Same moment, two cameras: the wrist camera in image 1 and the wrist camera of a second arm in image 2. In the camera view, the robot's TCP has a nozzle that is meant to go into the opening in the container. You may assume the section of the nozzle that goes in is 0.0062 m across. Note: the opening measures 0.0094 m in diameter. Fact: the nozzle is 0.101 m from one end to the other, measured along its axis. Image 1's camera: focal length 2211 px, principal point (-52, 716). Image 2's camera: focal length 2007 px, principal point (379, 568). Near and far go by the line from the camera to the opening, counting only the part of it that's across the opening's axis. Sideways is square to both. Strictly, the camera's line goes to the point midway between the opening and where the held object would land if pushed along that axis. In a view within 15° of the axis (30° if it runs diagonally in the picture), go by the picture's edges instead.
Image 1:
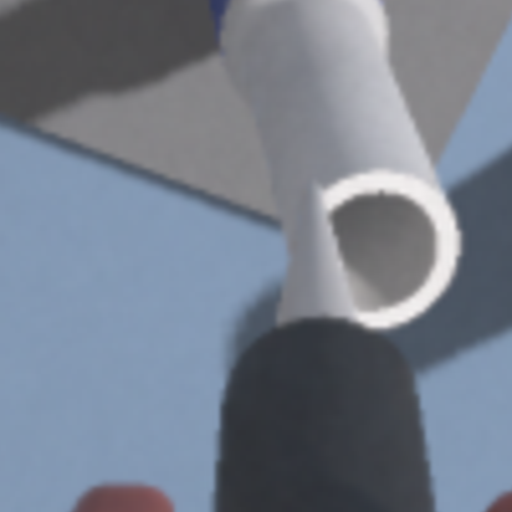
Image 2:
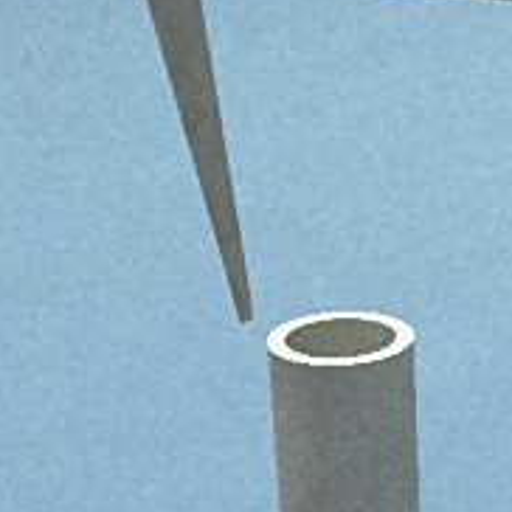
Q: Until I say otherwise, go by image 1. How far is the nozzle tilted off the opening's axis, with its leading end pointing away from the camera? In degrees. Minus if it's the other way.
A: 7

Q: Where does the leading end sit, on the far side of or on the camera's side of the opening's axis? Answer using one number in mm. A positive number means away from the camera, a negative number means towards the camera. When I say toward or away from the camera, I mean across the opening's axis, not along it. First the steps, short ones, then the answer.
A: Image 1: leading end at (312, 189), opening at (374, 252)
Image 2: leading end at (247, 319), opening at (340, 337)
Let g be the gap along the axis, d the offset away from image 1's camera, and s the offset to the right in image 1
s ≈ -2.9 mm
In image 1 it looks -5.6 mm out along the axis: 0.39 g + 0.92 d + 0.02 s = -5.6
In image 2 it looks 1.8 mm out along the axis: 0.94 g - 0.11 d + 0.34 s = 1.8
Solving: g = 2.2 mm, d = -6.9 mm
Final answer: -6.9

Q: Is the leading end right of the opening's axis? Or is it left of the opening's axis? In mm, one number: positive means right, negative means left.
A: -2.9

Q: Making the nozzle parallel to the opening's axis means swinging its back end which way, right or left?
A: Right
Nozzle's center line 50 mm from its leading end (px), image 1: (320, 435)
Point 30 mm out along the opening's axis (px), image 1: (434, 433)
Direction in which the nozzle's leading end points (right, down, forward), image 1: [0.14, -0.46, 0.88]
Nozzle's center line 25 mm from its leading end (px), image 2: (177, 15)
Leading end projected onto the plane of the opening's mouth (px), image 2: (248, 345)
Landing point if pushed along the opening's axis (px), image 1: (309, 179)

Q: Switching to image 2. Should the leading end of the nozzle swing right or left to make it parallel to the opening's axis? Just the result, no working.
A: Left

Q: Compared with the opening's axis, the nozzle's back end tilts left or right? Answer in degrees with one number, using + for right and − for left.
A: -8
